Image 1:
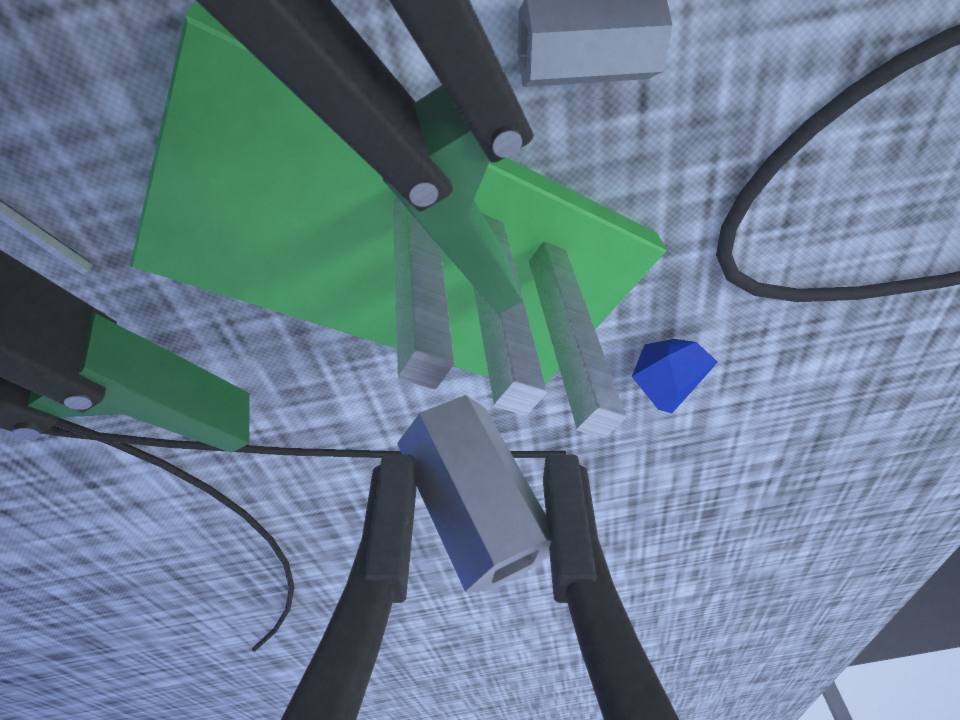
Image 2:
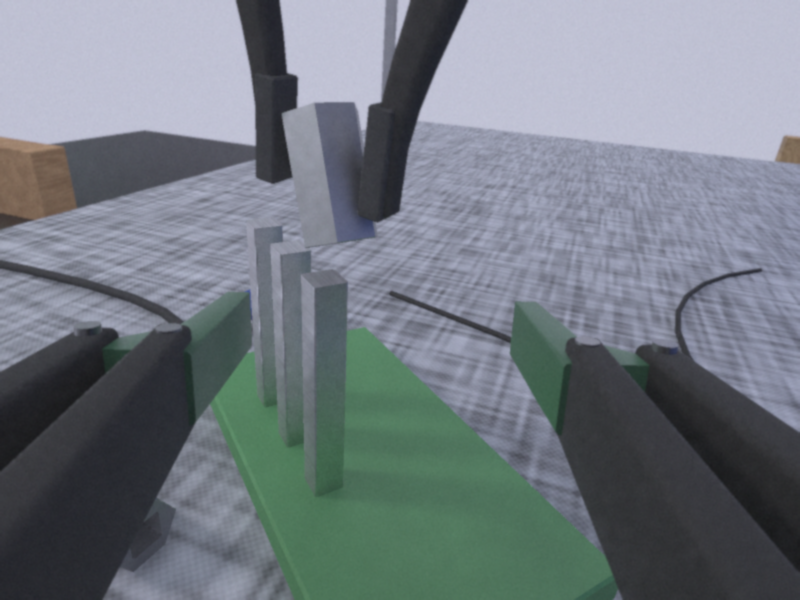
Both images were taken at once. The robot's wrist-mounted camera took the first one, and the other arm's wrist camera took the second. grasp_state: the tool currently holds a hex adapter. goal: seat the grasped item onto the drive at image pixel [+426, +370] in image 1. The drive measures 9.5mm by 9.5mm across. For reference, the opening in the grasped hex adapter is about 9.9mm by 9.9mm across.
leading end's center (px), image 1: (441, 424)
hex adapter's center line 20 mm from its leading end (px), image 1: (481, 501)
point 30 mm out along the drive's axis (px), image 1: (435, 490)
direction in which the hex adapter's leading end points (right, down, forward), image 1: [-0.44, -0.75, 0.49]
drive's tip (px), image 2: (324, 278)
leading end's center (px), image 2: (342, 242)
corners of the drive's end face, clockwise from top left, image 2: (300, 274), (333, 268), (349, 282), (314, 288)
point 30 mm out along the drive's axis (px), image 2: (324, 160)
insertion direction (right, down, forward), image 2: [-0.06, 0.90, 0.43]
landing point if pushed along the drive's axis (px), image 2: (342, 262)
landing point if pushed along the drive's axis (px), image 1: (440, 404)

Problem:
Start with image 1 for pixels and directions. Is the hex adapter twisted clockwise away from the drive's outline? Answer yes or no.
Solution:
No

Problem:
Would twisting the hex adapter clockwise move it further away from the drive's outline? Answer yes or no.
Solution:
No

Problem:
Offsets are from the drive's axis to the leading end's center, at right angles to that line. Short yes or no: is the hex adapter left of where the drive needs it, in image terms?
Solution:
No

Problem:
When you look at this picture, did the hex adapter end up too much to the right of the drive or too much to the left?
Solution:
right

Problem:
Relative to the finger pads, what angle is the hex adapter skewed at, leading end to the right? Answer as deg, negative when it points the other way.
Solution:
-26

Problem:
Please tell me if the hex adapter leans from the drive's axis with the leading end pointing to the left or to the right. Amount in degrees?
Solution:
20° left

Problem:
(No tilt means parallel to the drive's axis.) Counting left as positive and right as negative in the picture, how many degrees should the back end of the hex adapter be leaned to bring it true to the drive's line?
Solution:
20°

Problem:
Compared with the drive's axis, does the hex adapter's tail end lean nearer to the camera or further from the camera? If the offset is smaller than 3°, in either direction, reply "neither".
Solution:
further

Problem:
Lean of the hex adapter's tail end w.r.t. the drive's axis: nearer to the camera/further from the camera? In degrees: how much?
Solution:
11° further

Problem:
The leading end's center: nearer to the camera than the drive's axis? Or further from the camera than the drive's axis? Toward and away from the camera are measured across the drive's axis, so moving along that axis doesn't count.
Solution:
further

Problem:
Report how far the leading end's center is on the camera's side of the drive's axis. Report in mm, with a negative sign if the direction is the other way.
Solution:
-12
